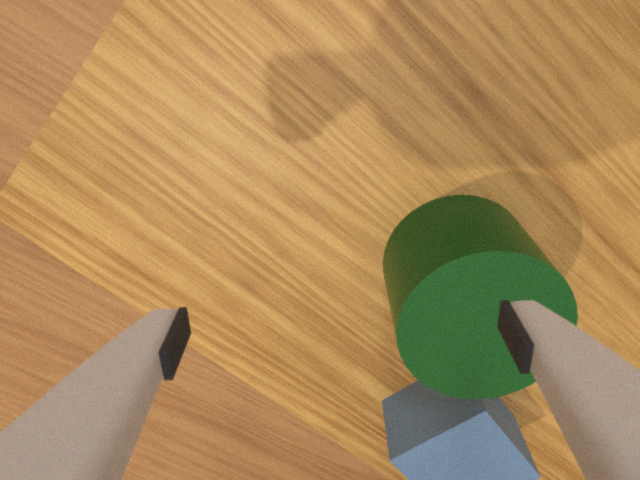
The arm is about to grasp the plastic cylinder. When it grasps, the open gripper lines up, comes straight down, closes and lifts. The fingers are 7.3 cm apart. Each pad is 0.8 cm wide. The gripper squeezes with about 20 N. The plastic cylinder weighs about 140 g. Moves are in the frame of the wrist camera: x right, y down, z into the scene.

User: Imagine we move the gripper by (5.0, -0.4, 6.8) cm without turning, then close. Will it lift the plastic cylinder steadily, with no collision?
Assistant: Yes
